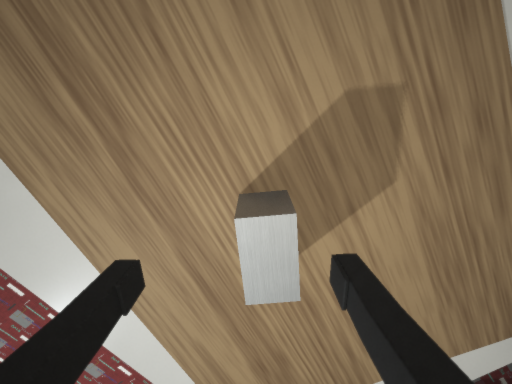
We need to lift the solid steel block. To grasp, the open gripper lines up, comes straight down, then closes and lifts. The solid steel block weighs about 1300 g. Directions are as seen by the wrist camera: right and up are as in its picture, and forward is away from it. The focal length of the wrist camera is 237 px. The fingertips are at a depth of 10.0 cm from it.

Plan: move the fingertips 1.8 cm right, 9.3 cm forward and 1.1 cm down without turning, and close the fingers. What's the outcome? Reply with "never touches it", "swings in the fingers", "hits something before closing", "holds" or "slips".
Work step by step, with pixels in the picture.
Open fingertips: (219, 247) and (316, 245)
Their height above the table: 3.0 cm
Way in: clear.
The fingers overlap it by 2.2 cm from their tips.
Width at the pads: 4.3 cm
Once gripped, the pads press on it head-on.
Weight: about 1300 g
Center of mass: (267, 243), 0.2 cm horizontally from the middle of where it's gripped
The pads can hold that.
Answer: holds
